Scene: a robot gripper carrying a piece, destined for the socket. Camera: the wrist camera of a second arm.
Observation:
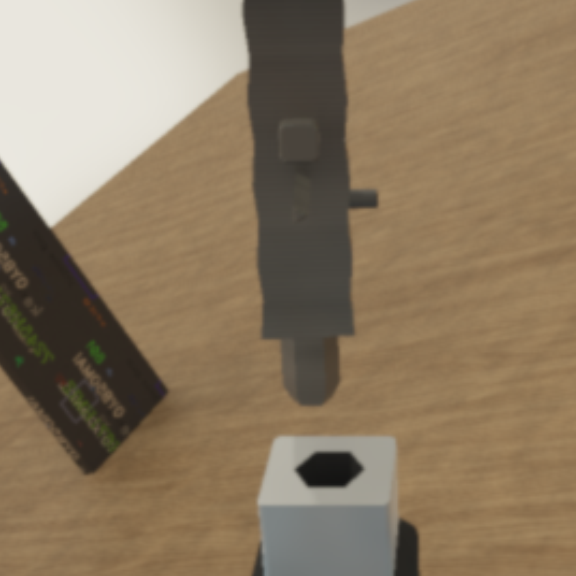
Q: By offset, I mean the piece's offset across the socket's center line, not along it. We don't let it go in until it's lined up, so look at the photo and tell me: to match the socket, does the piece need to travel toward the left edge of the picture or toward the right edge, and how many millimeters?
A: Toward the right edge, 0.9 mm
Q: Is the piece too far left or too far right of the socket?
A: left
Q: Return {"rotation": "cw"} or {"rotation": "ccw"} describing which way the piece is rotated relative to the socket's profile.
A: {"rotation": "ccw"}
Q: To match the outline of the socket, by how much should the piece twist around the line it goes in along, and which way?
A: Clockwise, 6.4°.
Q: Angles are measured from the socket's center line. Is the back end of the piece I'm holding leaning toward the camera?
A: No.
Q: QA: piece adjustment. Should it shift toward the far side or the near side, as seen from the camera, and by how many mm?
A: Near side, 9.2 mm
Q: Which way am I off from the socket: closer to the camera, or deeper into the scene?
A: Deeper into the scene.
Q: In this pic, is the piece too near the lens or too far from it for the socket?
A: Too far
